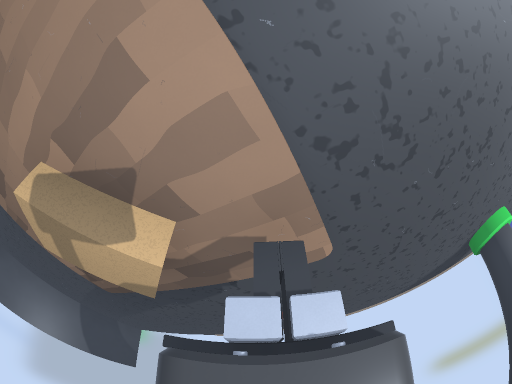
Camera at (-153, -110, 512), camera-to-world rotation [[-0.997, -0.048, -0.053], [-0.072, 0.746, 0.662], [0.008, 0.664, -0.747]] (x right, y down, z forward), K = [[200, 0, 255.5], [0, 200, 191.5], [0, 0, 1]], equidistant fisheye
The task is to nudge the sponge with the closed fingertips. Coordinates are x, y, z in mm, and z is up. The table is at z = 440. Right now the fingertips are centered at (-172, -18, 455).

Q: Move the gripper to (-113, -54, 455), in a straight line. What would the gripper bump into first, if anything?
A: Nothing

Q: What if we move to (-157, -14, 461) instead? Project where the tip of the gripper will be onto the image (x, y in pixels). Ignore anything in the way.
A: (249, 263)
